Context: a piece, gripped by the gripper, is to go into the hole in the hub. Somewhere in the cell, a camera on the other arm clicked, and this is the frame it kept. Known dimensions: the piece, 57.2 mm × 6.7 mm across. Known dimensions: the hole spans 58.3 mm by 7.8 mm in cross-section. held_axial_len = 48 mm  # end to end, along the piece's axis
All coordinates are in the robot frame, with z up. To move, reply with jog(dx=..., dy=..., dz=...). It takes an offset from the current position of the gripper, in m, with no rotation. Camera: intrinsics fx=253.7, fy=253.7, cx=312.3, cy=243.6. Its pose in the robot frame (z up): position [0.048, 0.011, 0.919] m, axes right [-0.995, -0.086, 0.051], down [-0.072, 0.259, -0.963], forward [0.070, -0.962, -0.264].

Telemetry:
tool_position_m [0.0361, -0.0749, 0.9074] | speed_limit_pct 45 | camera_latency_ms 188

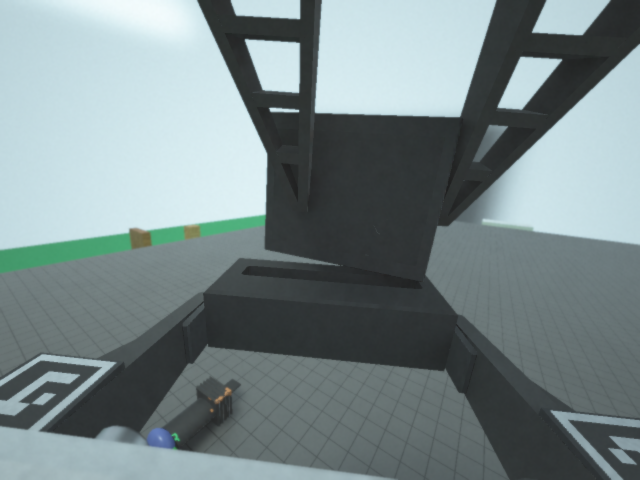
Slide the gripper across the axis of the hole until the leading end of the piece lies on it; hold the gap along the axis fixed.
jog(dx=0.0027, dy=0.0083, dz=-0.0003)

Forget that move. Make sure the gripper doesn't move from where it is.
jog(dx=0.0000, dy=0.0000, dz=0.0000)

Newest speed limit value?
45%
